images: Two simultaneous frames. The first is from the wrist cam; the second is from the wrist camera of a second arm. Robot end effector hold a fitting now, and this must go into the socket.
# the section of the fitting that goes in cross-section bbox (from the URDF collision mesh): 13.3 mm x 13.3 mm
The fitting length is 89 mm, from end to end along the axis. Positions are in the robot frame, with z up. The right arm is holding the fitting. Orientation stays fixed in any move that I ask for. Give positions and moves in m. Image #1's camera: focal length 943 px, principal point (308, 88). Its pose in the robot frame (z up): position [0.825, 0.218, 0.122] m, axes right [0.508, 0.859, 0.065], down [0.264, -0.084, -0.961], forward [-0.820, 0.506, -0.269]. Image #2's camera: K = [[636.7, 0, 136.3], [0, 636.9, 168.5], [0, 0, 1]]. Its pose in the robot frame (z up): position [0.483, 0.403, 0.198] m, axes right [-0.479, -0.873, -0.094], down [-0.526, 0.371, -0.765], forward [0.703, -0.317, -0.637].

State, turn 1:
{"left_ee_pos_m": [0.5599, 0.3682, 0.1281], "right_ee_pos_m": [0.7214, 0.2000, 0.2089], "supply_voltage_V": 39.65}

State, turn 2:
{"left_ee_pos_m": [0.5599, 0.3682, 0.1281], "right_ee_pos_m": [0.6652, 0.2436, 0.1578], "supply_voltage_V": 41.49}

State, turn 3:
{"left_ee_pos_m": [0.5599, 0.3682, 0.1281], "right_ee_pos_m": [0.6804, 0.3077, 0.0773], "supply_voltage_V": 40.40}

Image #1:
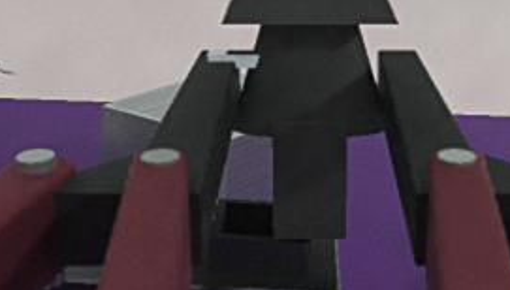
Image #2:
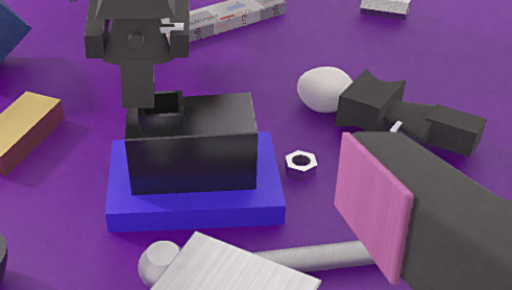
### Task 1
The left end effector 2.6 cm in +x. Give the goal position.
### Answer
[0.5859, 0.3682, 0.1281]

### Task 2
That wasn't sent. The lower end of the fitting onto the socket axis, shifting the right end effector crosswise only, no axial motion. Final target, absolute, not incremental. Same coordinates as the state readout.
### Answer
[0.6735, 0.3013, 0.0773]

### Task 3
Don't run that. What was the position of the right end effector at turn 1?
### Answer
[0.7214, 0.2000, 0.2089]
